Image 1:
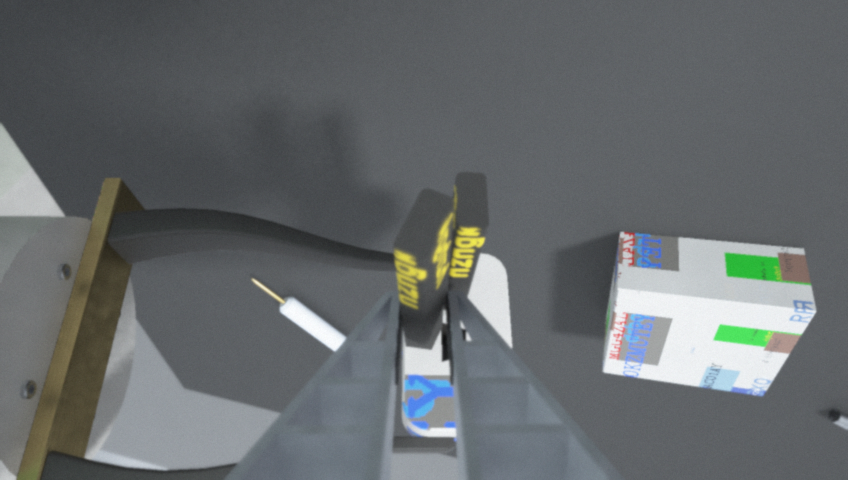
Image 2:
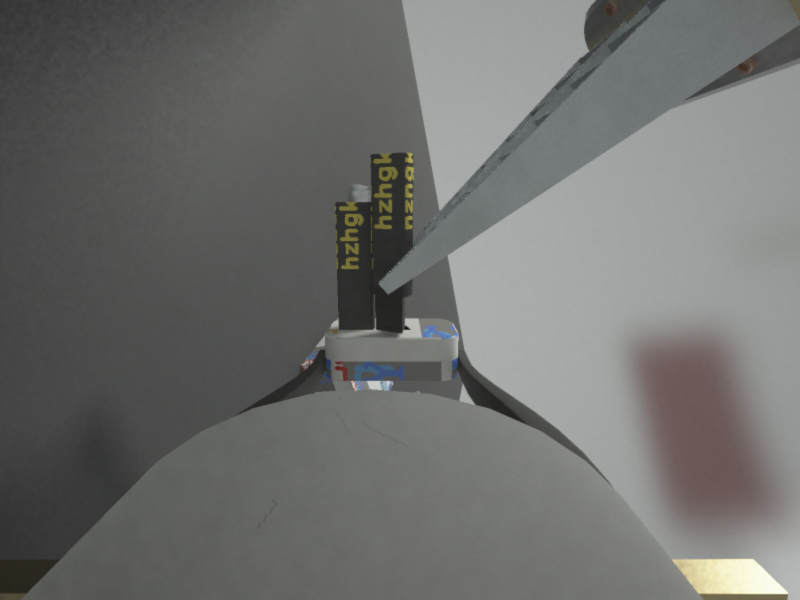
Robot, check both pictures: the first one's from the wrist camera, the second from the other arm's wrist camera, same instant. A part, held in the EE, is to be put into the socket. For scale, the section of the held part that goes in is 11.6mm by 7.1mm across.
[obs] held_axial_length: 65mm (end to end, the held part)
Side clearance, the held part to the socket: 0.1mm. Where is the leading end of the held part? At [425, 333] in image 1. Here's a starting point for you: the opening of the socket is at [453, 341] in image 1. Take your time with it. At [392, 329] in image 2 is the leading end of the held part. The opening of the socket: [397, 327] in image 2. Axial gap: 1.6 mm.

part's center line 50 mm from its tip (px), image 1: [424, 258]
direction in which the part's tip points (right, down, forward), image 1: [0.00, 0.46, 0.89]
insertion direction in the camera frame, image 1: [-0.05, 0.46, 0.88]
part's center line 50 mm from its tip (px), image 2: [392, 199]
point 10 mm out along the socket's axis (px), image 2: [397, 304]
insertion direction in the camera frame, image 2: [0.00, 0.98, 0.19]
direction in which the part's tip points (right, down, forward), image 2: [0.00, 0.97, 0.24]
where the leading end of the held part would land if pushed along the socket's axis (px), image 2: [392, 333]
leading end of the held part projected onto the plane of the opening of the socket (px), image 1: [425, 335]

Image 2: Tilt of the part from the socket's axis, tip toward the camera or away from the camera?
away

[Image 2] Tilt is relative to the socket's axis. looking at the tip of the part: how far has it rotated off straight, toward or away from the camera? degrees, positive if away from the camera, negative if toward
+3°

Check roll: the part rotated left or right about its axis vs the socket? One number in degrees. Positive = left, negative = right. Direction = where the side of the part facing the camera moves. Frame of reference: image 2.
+24

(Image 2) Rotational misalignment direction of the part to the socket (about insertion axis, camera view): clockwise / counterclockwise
clockwise

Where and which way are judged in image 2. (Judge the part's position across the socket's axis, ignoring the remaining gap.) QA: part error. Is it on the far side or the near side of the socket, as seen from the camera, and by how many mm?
Near side, 8.2 mm

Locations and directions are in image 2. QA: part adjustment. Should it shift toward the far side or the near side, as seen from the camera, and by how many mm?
Far side, 8.2 mm

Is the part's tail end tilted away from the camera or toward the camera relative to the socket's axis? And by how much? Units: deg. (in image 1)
toward, 1°
